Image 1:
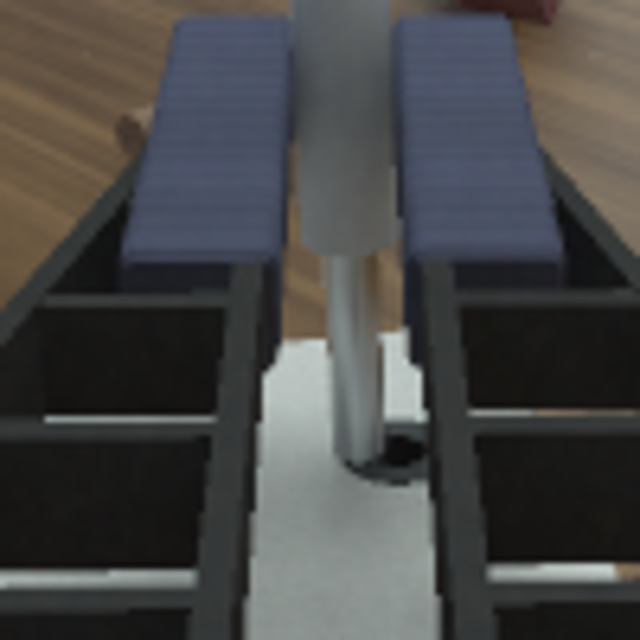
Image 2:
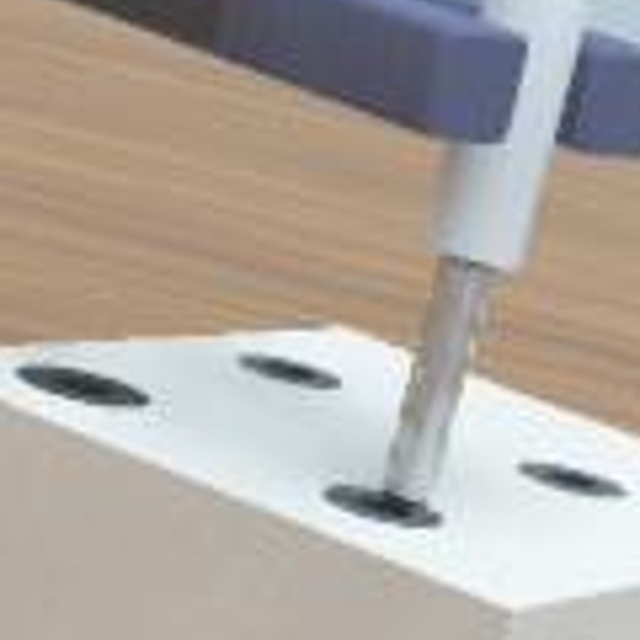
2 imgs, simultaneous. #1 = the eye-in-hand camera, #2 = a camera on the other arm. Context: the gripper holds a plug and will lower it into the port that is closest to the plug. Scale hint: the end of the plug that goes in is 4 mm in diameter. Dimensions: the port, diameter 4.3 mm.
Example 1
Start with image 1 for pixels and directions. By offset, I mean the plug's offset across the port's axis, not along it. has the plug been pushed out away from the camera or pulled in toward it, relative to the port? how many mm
pulled in toward the camera, 0.8 mm
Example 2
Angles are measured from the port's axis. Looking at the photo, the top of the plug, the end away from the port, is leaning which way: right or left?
left
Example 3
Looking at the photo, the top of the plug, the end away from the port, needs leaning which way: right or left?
right
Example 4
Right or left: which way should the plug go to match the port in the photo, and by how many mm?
Right, 2.9 mm
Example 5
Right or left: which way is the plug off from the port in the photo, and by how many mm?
Left, 2.9 mm
